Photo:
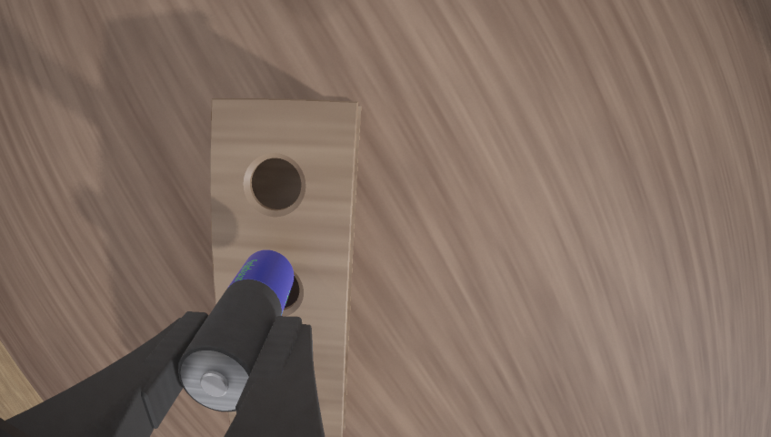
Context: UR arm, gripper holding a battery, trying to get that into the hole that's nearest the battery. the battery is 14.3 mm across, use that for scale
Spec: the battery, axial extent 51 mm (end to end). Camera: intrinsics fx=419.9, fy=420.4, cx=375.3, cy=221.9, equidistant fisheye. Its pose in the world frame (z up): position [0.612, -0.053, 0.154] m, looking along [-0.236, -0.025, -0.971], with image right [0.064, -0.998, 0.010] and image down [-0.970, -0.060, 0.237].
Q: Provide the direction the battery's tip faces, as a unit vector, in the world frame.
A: [0.02, 0.04, -1.00]
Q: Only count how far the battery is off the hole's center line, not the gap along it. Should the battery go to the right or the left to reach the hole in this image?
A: The left
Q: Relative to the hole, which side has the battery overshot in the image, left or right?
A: Right
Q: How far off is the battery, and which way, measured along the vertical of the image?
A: 9.4 mm toward the top
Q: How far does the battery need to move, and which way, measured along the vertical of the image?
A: 9.4 mm toward the bottom
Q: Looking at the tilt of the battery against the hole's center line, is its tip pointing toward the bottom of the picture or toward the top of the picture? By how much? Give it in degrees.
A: 1° up
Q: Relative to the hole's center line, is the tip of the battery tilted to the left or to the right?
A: Left
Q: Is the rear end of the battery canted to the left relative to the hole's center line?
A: No
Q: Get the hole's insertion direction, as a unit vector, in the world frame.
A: [0.00, 0.00, -1.00]
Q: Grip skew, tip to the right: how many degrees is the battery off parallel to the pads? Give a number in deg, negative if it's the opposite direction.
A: -3
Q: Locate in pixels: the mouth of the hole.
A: (274, 290)
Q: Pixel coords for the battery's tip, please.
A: (268, 273)
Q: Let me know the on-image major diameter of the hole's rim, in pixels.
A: 50
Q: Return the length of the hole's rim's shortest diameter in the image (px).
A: 44
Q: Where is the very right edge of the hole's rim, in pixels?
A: (298, 291)
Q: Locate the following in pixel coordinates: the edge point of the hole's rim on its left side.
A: (250, 289)
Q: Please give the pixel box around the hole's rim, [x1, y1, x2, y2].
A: [250, 266, 298, 313]
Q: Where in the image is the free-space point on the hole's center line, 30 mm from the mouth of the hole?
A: (248, 338)
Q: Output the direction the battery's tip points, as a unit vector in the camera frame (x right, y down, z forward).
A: [-0.05, -0.26, 0.97]
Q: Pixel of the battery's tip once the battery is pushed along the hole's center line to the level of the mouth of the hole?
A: (276, 261)
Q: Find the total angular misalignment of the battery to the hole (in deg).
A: 2
